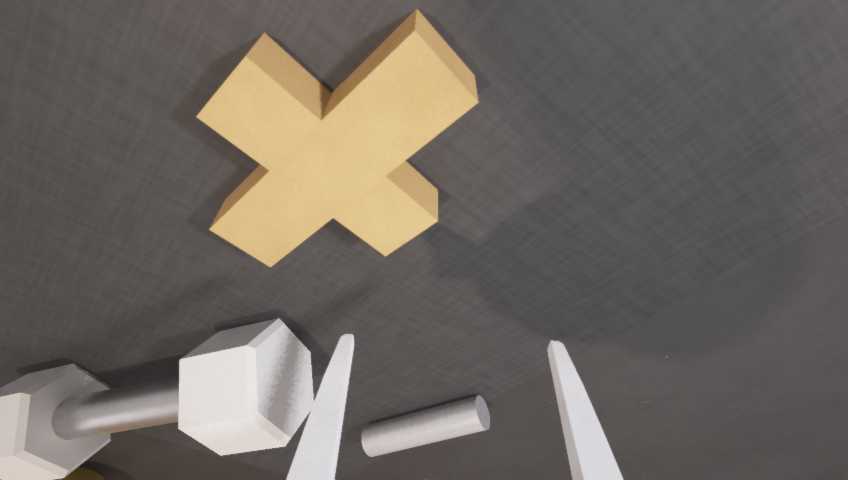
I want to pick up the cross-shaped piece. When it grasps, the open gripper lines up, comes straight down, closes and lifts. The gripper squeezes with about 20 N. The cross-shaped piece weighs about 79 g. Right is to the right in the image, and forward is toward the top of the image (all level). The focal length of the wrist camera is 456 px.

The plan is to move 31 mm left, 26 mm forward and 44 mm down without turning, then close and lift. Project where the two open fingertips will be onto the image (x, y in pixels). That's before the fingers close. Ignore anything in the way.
[268, 179] and [444, 185]

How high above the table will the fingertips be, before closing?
26 mm

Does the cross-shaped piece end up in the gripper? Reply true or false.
false

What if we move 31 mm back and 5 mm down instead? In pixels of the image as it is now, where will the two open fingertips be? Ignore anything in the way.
[364, 379] and [529, 385]

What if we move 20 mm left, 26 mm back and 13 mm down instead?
[308, 350] and [471, 355]
